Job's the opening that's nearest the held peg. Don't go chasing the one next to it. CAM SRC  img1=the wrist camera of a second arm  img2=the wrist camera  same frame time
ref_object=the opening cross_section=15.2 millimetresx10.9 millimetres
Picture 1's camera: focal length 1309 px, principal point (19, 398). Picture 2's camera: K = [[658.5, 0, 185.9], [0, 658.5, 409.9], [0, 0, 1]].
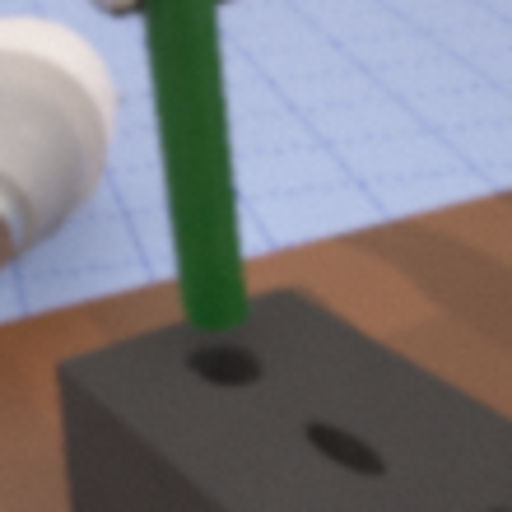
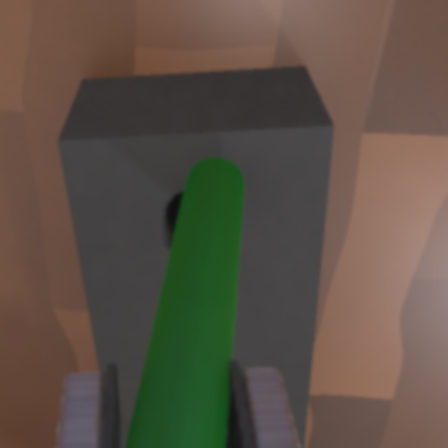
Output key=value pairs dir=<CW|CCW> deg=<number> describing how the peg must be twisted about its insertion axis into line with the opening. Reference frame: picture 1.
dir=CCW deg=14.7

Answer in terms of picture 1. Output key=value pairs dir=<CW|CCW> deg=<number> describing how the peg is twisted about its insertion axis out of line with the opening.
dir=CW deg=14.7

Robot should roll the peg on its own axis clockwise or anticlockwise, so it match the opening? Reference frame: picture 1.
anticlockwise

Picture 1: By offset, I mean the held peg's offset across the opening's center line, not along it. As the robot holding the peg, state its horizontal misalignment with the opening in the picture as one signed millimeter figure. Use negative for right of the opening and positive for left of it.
+1.5 mm

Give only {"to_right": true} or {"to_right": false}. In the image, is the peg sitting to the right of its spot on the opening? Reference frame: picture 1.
{"to_right": false}

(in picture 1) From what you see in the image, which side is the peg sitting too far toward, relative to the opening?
The left

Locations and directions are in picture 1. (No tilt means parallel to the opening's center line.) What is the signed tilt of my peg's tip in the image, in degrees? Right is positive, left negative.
4.5°

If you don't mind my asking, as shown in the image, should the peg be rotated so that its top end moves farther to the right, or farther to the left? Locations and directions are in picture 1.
Its top end should move 4.5° farther to the right.

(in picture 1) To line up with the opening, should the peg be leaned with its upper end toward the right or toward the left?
Its upper end should be leaned toward the right.

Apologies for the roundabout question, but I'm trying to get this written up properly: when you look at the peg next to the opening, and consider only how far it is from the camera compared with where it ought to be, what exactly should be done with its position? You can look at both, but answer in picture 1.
Move it closer to the camera

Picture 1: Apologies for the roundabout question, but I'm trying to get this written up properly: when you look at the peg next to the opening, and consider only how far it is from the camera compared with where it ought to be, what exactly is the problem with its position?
It's too far from the camera

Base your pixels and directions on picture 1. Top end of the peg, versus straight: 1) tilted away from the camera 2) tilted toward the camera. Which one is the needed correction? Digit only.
1

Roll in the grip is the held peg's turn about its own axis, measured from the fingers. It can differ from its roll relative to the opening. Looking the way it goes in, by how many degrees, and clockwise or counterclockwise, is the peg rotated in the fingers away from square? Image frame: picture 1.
It's rotated 11.2° clockwise away from square.
